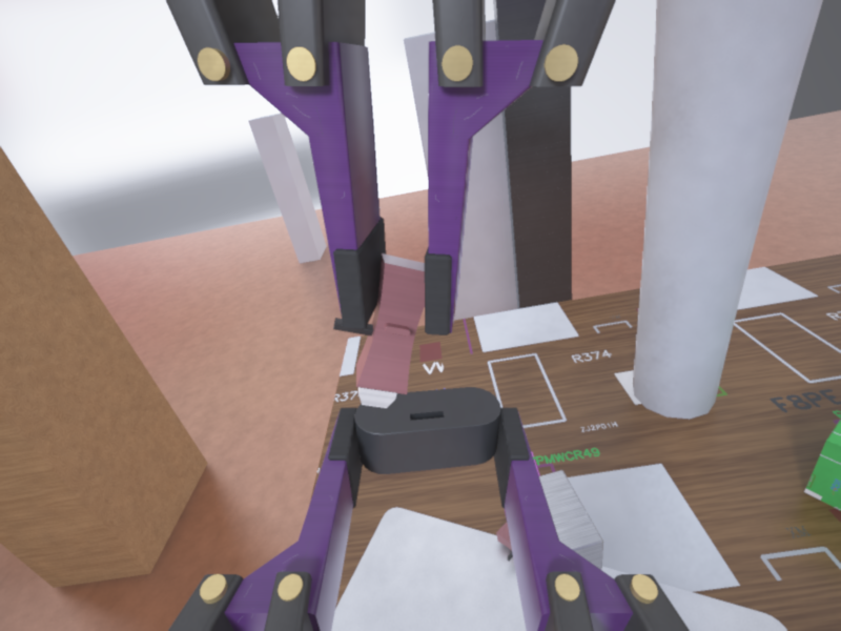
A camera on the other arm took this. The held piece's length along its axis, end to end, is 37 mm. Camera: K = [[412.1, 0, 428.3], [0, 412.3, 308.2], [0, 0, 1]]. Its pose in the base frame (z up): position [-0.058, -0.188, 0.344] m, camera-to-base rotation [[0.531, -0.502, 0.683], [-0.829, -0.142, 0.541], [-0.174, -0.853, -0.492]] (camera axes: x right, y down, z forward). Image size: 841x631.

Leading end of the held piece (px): x=374, y=404
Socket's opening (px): x=426, y=415
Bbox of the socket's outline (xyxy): [409, 411, 444, 420]
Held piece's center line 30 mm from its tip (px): x=401, y=293
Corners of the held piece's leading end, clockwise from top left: x=361, y=401, x=386, y=404, x=386, y=408, x=362, y=404
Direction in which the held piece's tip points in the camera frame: [-0.25, 0.94, 0.25]

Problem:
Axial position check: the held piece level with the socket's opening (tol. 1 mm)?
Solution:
No
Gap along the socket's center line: 11.6 mm
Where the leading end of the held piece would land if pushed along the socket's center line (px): x=377, y=437
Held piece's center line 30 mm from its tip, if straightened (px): x=364, y=300

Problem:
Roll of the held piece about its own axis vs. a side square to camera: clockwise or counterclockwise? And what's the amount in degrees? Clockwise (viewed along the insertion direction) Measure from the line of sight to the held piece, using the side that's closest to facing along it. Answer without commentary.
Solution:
Counterclockwise, 10°

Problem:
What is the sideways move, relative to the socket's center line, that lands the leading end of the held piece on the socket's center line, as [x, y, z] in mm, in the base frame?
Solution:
[14.1, -6.6, -2.4]

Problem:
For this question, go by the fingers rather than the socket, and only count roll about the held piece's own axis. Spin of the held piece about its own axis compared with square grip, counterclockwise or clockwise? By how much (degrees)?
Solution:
Counterclockwise, 18°

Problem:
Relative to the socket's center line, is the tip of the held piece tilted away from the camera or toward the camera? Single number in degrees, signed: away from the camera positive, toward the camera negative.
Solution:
-13

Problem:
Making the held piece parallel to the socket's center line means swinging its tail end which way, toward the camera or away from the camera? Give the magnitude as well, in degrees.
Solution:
Toward, 13°

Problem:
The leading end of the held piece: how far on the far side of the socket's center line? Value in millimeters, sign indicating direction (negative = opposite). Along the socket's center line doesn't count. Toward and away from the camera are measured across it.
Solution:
-7.1

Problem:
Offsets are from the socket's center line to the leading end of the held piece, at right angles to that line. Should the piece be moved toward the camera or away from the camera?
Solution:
away from the camera

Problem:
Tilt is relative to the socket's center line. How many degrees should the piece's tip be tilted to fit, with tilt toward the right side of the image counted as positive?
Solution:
16°

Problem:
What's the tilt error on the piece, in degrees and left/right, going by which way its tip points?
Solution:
16° left

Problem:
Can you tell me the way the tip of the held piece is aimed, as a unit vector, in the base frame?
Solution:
[-0.43, 0.21, -0.88]
